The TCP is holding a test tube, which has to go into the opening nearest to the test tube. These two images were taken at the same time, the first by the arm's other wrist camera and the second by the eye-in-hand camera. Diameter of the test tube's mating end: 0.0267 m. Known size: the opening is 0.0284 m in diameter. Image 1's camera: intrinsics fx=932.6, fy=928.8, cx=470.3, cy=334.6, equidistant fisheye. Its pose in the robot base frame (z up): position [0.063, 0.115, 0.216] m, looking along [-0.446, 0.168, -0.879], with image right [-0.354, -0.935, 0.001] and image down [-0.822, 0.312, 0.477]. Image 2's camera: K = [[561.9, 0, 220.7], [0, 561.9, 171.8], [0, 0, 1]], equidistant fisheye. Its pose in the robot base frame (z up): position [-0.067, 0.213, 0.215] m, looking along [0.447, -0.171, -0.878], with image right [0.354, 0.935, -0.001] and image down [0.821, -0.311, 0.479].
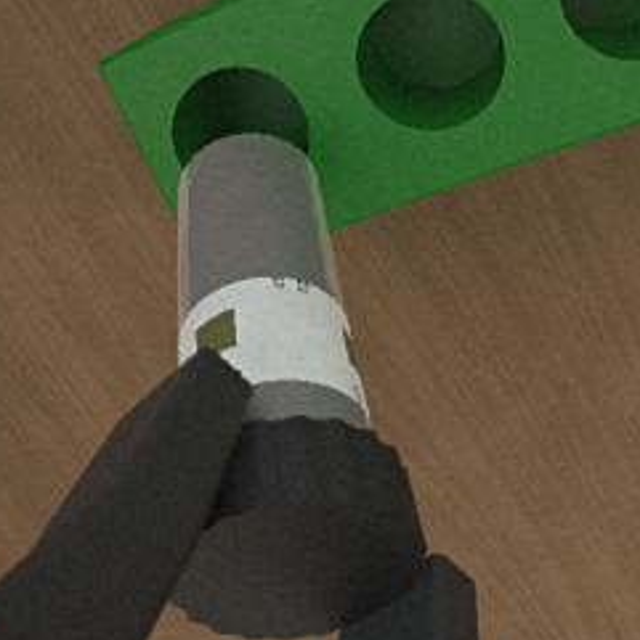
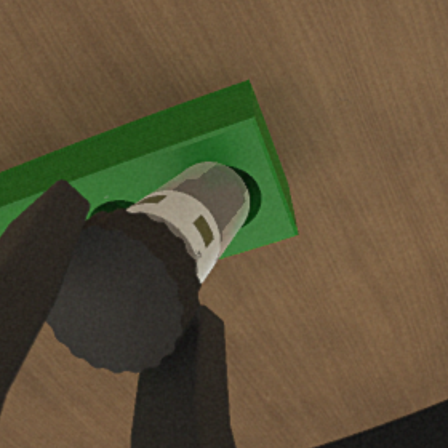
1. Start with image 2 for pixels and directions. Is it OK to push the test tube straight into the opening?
No. Swing the test tube's tail end 14° right and 16° to the far side, pivoting on its tip. Shift the test tube 4 mm right and 7 mm to the far side. Then slide it straight in.
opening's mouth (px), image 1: (239, 136)
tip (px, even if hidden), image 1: (248, 191)
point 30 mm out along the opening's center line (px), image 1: (199, 186)
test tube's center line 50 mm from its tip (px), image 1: (269, 382)
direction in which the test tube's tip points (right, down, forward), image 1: [-0.24, -0.68, 0.69]
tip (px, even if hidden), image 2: (211, 199)
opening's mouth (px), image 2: (222, 199)
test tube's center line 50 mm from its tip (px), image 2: (161, 249)
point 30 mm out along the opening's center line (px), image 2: (222, 248)
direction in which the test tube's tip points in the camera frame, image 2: [0.24, -0.21, 0.95]
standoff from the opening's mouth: 12 mm
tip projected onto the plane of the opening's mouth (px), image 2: (212, 182)
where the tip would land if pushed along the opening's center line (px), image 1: (261, 170)
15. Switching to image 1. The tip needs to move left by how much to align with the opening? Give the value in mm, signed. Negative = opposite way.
4
